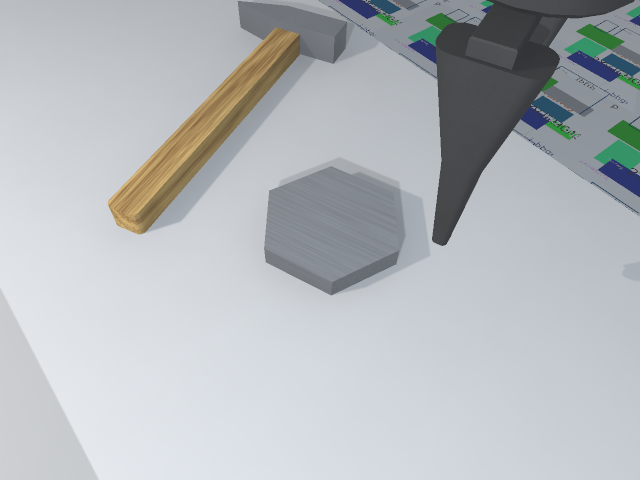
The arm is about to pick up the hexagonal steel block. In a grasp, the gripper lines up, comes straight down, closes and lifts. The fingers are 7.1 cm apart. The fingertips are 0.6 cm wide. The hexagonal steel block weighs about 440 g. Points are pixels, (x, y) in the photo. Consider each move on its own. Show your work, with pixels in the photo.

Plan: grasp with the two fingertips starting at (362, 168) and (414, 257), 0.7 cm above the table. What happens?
Way in: clear.
The fingers overlap it by 0.5 cm from their tips.
They meet a corner or a slope.
That's too steep for friction to hold.
Answer: It slips out as the fingers close.

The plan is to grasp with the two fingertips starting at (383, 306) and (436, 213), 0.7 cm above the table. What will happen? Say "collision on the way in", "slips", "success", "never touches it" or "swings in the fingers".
Way in: clear.
Between the pads: nothing. They close 0.3 cm to the side of it.
Answer: never touches it
